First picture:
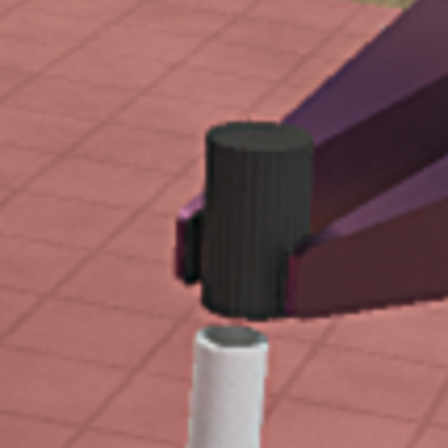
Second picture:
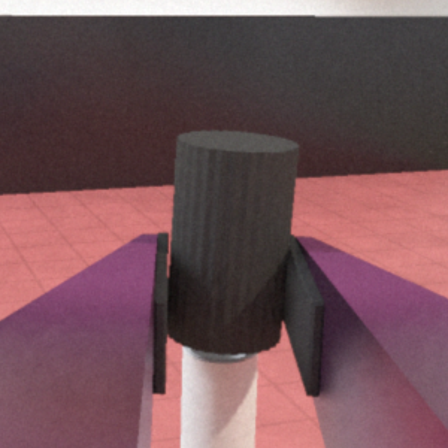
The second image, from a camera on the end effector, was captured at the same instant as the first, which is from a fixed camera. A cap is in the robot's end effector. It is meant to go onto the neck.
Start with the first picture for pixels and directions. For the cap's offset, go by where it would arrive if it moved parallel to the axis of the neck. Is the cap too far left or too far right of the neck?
right
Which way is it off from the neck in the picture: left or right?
Right
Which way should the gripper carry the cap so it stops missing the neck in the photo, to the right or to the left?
It should carry it to the left.
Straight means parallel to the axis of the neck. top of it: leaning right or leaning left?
left
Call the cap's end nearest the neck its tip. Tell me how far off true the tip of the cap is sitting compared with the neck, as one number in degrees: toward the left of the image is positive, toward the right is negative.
-2°
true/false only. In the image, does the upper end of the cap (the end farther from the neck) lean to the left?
true
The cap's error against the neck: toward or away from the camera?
Away
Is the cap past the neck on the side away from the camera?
Yes
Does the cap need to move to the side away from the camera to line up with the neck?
No
